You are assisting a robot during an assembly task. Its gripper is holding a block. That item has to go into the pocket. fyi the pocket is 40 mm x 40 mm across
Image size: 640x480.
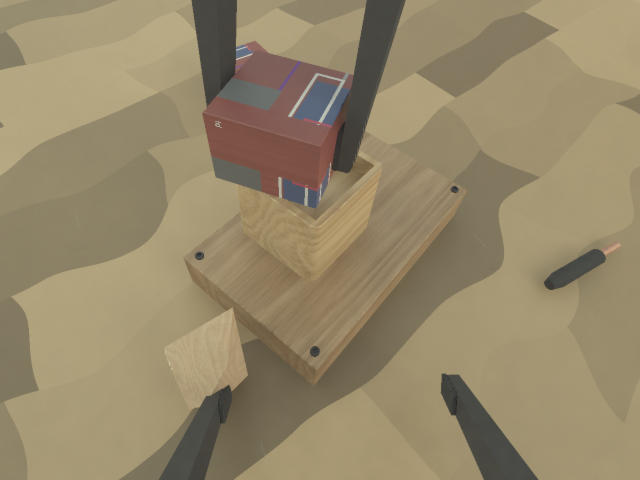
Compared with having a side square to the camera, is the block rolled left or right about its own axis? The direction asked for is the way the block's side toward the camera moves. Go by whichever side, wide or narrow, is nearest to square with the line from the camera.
left

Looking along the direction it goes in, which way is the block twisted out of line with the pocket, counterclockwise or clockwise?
It's twisted 20° counterclockwise out of line.

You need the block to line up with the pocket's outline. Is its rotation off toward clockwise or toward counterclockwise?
It's off toward counterclockwise.

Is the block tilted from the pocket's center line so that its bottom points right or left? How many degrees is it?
0°

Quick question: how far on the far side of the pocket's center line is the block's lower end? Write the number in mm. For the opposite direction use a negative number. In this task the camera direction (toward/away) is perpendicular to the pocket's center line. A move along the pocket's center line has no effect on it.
-10.4

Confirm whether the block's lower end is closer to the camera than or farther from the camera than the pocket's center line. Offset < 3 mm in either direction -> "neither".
closer

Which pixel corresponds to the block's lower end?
(285, 158)

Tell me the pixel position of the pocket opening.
(309, 167)

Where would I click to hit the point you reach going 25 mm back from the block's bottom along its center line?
(285, 102)

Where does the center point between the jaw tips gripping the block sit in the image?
(283, 150)

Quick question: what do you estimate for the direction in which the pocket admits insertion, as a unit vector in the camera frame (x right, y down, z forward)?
[-0.06, 0.56, 0.82]

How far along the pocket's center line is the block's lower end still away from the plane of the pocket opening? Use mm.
14.9 mm

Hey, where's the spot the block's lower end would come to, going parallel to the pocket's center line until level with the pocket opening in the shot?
(285, 184)
